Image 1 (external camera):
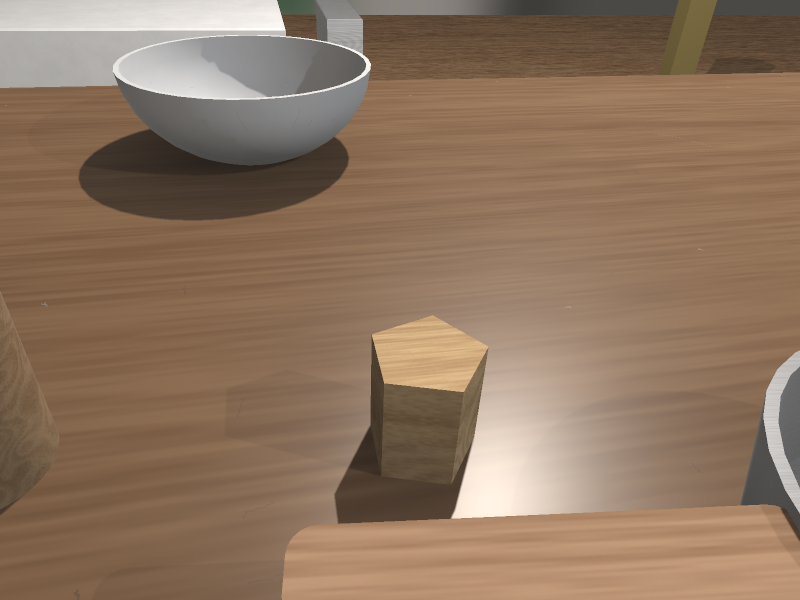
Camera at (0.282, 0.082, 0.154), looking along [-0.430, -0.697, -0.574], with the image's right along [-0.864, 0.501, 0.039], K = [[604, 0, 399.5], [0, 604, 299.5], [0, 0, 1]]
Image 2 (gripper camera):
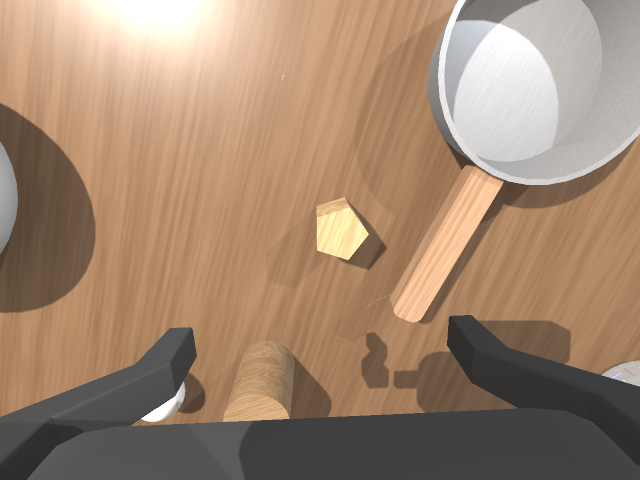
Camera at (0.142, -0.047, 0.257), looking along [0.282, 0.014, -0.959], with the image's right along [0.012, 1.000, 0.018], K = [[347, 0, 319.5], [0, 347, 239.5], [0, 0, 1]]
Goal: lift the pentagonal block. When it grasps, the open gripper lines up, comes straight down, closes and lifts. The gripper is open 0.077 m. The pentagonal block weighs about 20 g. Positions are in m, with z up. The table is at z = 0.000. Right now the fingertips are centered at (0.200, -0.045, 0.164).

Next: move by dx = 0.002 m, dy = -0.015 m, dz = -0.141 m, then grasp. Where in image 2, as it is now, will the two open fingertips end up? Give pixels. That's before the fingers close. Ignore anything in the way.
(239, 229) and (350, 225)

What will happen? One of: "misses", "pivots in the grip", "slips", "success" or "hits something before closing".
hits something before closing

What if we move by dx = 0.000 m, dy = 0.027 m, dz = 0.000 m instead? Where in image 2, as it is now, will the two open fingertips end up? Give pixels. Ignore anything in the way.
(284, 340) and (536, 329)

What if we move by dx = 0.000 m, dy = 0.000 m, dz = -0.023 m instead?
(215, 307) and (424, 298)
